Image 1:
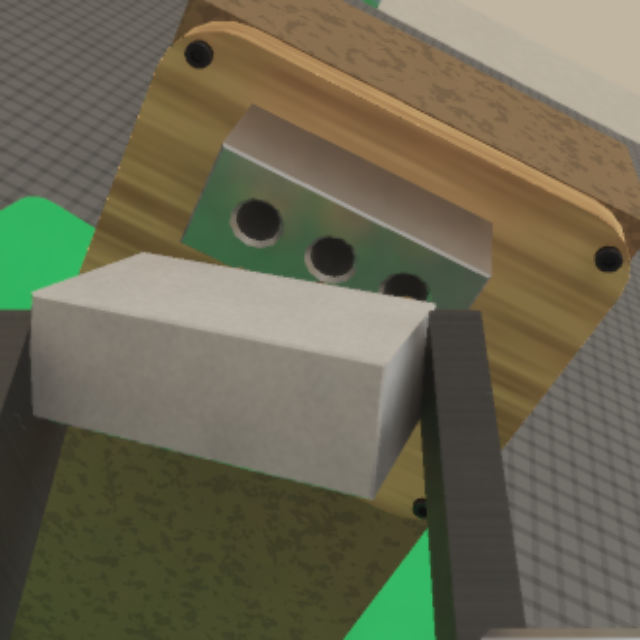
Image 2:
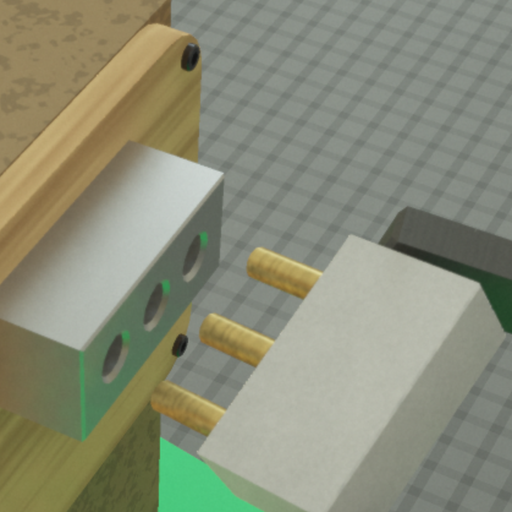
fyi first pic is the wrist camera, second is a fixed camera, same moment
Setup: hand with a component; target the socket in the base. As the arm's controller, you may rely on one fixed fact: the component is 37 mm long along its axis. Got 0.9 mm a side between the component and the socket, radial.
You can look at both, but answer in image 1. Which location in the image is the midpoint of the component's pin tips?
[320, 298]
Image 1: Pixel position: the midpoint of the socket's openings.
[331, 259]
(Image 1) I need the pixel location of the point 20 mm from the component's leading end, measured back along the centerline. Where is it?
[263, 339]
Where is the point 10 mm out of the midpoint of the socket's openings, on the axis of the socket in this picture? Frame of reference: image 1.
[318, 297]
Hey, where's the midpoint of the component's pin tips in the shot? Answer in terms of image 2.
[210, 328]
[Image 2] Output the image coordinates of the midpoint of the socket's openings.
[156, 305]
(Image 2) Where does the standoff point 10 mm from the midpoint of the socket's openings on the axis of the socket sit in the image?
[218, 329]
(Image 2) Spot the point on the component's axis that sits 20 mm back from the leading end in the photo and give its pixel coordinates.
[316, 377]
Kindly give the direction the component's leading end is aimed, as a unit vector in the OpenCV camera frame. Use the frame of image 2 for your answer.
[-0.69, -0.37, 0.62]
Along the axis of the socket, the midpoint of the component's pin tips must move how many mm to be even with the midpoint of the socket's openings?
8.6 mm
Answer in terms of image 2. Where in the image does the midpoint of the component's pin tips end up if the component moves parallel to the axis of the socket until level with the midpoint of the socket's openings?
[157, 308]
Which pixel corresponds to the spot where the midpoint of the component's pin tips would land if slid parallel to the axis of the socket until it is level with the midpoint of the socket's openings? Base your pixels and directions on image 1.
[331, 265]
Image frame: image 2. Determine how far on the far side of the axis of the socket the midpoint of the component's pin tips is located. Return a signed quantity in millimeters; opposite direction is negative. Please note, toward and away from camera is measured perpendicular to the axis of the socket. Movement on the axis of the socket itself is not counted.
0.9
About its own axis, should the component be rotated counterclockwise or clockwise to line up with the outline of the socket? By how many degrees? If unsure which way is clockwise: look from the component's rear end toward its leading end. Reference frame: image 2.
24° clockwise
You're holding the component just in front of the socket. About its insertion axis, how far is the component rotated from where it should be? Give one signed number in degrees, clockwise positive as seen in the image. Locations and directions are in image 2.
-24°
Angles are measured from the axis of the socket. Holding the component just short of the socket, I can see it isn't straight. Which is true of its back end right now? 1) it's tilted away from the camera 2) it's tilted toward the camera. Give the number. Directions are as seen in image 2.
2
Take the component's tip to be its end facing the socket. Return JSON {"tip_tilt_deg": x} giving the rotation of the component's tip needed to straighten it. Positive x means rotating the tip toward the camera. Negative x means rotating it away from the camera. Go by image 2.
{"tip_tilt_deg": 20}
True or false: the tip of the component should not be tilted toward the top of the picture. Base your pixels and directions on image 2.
True
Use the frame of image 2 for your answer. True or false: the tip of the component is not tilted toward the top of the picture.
False
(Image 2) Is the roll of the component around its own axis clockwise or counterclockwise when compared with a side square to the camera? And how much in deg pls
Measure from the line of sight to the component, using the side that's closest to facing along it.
17° clockwise
